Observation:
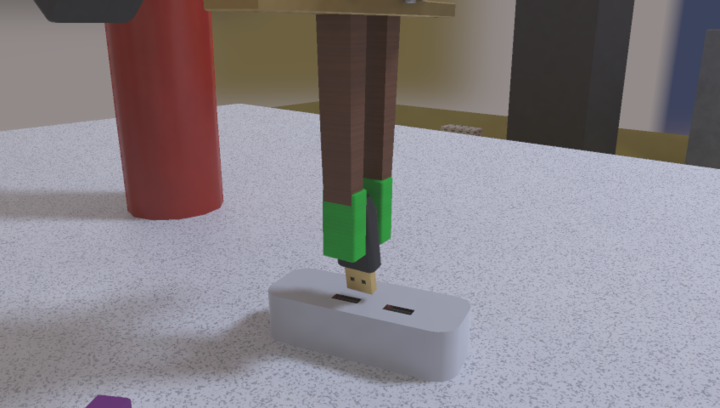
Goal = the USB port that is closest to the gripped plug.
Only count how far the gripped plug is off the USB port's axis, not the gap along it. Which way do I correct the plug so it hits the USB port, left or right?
left

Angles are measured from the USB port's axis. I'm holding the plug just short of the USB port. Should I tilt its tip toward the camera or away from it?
Toward the camera.

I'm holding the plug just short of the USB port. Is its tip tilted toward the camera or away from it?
Away from the camera.

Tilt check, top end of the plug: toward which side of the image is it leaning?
Left

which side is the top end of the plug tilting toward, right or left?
left
